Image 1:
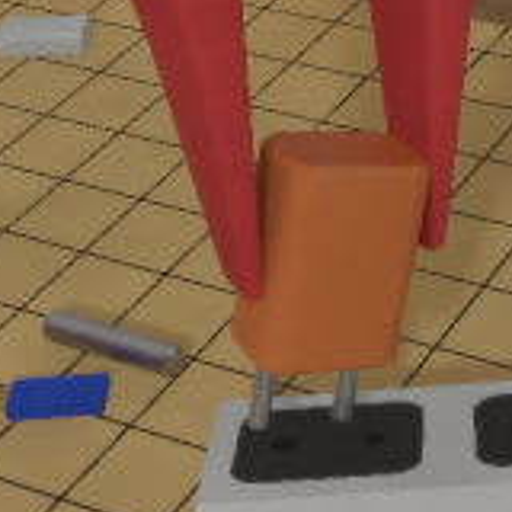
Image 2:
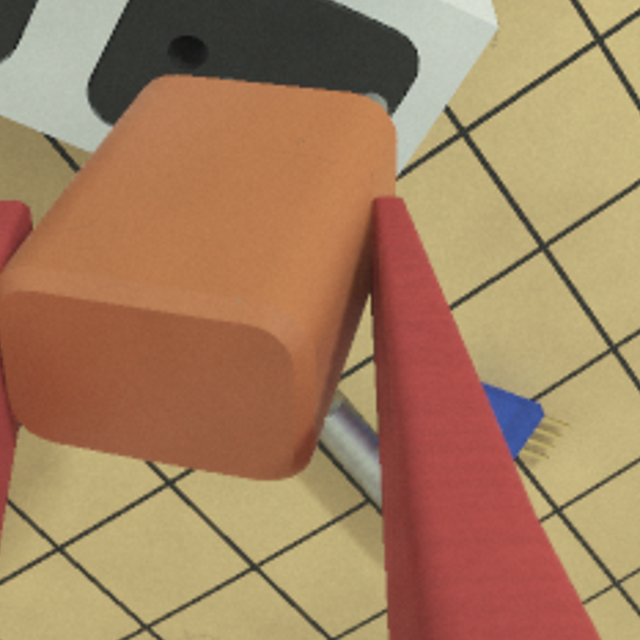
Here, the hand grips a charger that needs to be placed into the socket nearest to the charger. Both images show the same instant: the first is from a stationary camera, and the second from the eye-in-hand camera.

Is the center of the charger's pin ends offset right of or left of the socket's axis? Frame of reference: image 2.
right
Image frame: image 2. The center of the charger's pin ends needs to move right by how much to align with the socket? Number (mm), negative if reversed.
-7
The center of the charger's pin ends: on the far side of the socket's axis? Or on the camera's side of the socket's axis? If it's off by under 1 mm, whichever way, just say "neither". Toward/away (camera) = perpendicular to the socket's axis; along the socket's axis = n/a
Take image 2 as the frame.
camera's side
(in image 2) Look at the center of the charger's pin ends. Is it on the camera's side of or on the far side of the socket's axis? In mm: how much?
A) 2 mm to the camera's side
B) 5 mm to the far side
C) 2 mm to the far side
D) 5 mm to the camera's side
A
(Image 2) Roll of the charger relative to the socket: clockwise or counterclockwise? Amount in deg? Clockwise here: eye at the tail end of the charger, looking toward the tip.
28 degrees counterclockwise
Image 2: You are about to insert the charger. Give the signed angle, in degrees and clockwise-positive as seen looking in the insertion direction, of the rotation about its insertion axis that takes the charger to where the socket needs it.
+28°
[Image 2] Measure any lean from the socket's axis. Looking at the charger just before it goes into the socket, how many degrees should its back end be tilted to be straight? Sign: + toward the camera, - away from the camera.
-5°
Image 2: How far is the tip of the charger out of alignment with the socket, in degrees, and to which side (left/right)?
14 degrees, right
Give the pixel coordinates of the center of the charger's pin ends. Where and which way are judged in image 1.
[299, 421]
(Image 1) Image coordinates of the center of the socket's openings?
[329, 440]
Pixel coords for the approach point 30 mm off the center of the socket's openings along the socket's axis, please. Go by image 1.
[315, 312]
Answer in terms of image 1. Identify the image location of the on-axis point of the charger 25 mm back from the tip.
[318, 313]
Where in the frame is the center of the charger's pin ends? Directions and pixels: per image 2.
[300, 98]
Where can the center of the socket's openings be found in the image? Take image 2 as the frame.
[251, 80]
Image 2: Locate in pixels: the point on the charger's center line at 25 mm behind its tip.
[248, 193]
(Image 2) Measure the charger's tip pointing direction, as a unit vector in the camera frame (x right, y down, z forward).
[0.25, -0.44, 0.86]
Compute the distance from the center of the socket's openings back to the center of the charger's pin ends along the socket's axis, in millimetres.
7
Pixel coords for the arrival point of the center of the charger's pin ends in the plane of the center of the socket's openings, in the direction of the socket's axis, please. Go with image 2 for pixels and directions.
[300, 69]
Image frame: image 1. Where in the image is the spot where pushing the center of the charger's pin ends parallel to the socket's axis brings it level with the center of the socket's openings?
[303, 453]
